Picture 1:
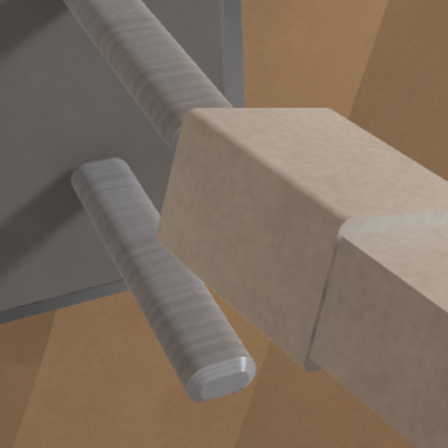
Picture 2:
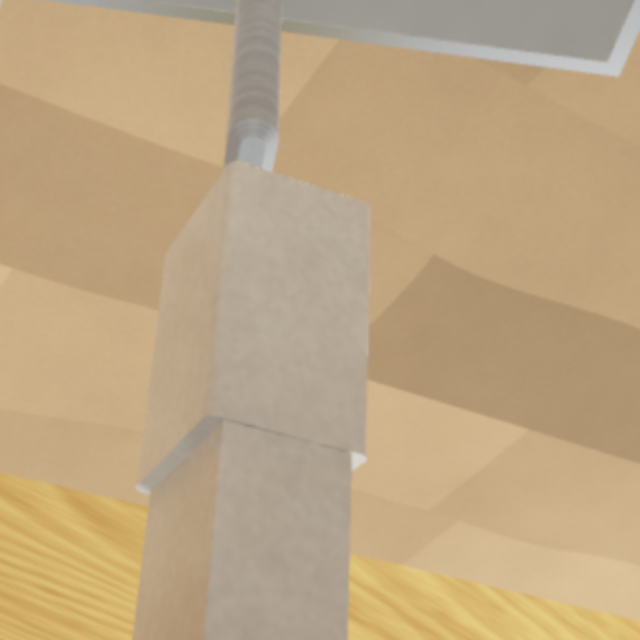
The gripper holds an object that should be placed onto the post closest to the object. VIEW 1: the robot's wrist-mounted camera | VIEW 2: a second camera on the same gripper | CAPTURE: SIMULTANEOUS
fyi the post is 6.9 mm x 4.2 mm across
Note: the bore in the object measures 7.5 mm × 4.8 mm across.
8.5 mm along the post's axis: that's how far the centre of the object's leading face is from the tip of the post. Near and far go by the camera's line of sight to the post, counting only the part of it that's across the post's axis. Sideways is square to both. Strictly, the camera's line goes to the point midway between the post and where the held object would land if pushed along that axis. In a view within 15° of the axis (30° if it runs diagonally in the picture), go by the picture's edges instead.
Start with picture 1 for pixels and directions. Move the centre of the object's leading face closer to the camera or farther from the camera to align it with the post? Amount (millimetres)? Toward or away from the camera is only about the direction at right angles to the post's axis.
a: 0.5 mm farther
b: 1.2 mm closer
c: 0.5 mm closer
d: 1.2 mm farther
d
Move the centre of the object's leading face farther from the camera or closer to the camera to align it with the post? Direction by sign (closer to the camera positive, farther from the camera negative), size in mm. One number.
-1.2
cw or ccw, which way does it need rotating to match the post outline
ccw
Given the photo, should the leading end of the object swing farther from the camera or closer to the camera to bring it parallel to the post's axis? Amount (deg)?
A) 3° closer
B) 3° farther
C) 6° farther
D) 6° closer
C
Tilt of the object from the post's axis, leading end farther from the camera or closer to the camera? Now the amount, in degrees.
closer, 6°
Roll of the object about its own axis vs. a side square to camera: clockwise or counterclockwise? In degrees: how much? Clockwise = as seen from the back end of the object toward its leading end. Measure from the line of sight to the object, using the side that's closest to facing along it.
counterclockwise, 32°
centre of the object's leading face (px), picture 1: (246, 172)
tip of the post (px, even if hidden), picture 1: (214, 143)
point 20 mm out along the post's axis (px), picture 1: (300, 253)
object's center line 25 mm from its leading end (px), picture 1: (437, 311)
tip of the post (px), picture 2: (250, 158)
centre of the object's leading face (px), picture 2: (264, 229)
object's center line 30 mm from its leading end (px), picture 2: (236, 603)
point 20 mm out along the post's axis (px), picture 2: (241, 336)
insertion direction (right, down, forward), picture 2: [0.06, -0.72, 0.69]
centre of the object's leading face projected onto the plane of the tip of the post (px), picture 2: (266, 160)
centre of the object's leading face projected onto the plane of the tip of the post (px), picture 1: (212, 129)
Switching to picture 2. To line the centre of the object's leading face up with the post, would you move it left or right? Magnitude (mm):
left, 1.4 mm
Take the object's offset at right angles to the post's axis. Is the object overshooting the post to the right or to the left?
right
